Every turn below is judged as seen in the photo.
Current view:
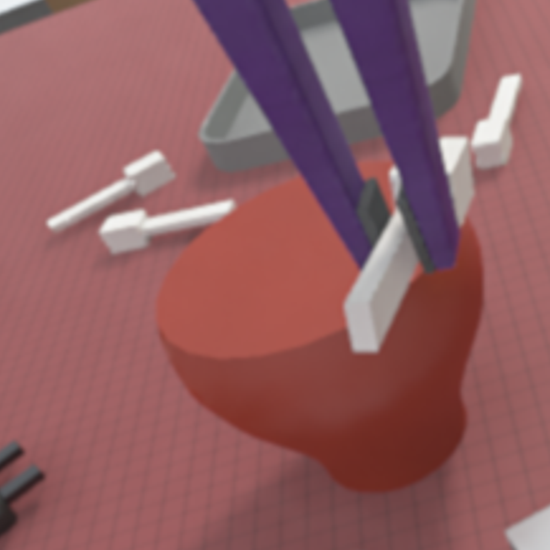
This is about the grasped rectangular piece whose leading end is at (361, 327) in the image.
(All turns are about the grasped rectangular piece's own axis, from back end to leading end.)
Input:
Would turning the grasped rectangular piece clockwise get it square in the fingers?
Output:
No
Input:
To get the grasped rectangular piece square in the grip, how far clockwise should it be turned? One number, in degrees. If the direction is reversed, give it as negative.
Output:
-9
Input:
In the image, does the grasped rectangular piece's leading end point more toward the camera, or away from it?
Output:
Toward
